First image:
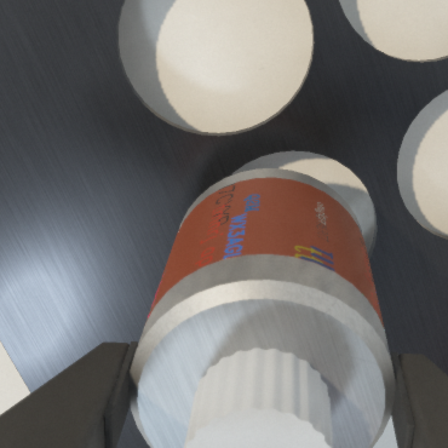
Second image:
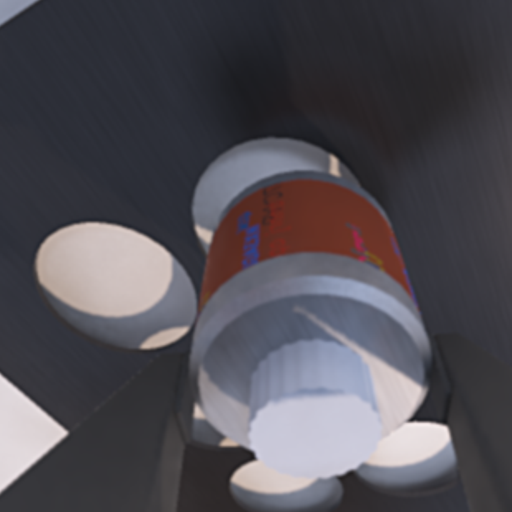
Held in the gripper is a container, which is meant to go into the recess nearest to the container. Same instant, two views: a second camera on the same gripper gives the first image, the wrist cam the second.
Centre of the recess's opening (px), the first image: [291, 234]
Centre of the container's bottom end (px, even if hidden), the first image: [271, 250]
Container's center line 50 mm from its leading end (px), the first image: [261, 419]
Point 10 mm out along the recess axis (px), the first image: [295, 253]
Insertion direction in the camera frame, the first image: [-0.13, -0.25, 0.96]
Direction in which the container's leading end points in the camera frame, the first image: [-0.02, -0.30, 0.95]
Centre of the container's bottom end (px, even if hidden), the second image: [302, 257]
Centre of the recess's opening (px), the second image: [281, 228]
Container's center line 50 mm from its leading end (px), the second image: [313, 400]
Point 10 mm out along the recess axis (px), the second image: [277, 249]
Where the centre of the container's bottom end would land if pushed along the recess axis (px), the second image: [305, 233]
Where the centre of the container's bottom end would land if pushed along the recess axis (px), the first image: [267, 228]
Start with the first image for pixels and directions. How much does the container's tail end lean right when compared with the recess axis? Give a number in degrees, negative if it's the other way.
-6
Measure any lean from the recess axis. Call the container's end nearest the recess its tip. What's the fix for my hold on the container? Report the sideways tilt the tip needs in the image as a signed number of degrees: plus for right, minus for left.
-6°
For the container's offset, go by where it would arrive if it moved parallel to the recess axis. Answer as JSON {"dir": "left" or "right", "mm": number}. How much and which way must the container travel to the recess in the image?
{"dir": "right", "mm": 5.6}
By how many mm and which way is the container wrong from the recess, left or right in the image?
5.6 mm left
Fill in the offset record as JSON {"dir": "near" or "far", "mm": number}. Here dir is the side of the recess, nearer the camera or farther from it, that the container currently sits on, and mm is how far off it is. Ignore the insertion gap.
{"dir": "near", "mm": 2.9}
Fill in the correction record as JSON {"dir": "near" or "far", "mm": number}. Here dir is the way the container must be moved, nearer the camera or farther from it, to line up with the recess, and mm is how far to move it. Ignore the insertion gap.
{"dir": "far", "mm": 2.9}
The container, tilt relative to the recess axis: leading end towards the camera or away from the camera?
Towards
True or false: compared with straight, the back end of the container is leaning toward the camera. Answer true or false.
false
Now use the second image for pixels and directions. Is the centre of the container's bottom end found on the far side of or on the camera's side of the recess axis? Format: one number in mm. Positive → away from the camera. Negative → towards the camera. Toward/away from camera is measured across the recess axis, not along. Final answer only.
0.4
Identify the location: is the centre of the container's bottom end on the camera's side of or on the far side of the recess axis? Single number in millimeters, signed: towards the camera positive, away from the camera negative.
-0.4
